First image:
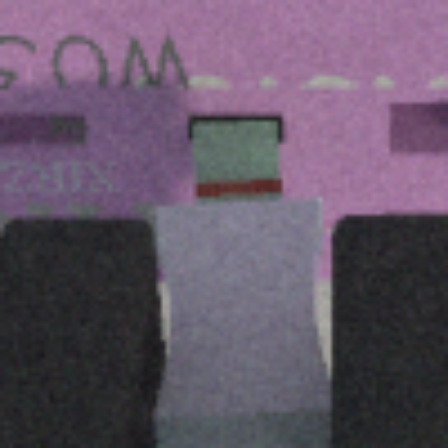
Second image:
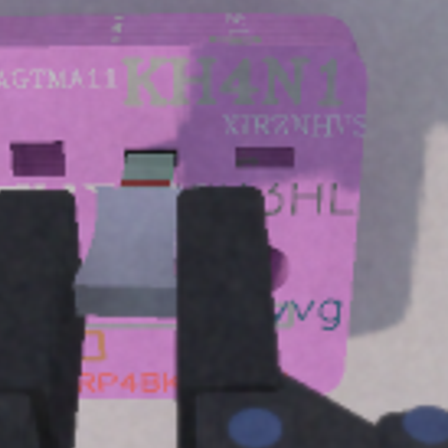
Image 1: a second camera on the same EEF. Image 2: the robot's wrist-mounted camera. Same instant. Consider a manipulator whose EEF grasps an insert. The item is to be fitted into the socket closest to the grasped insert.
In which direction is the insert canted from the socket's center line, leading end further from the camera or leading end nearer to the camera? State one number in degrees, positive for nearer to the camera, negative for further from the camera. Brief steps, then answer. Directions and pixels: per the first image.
If it were straight, the insert would be seen about 40° from end-on
It's seen about 37° from end-on
Its rear end leans 40 - 37 = 3° nearer to the camera, so its leading end points further from the camera
=> -3
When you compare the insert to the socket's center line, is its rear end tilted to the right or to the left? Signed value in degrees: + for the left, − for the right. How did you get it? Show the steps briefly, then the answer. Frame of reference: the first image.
Leading end at [235, 131]
30 mm back along its center line: [247, 409]
If it were straight, that would be at [218, 427]
The difference has a component of 27.5 px to the right
At about 15.31 px/mm, that's 27.5 / 15.31 = 1.8 mm
Its rear end leans asin(1.8 / 30) = 3° that way, so its leading end points to the left
=> -3
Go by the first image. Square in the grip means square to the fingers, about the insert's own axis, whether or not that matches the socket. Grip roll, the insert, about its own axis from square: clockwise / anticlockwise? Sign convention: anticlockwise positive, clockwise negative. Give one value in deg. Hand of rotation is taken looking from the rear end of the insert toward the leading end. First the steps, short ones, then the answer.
Across its leading end, its midline runs from [194, 134] to [277, 129]
Square in the fingers, that would run from [194, 134] to [277, 129]
So it's rolled about 0°
=> 0
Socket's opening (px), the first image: [236, 129]
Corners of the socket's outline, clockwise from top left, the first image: [189, 116], [281, 116], [282, 141], [191, 141]
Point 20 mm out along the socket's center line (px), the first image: [225, 315]
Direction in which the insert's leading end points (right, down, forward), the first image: [-0.09, -0.69, 0.72]
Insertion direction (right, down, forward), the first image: [-0.02, -0.73, 0.69]
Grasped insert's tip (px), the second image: [151, 159]
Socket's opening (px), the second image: [151, 158]
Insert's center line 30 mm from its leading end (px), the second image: [127, 288]
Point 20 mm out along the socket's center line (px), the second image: [146, 230]
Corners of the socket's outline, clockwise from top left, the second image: [125, 149], [176, 149], [177, 166], [125, 166]
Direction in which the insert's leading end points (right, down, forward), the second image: [0.04, -0.57, 0.82]
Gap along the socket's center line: 0.4 mm
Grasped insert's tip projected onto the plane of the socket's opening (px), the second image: [151, 158]
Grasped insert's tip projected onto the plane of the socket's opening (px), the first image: [236, 128]
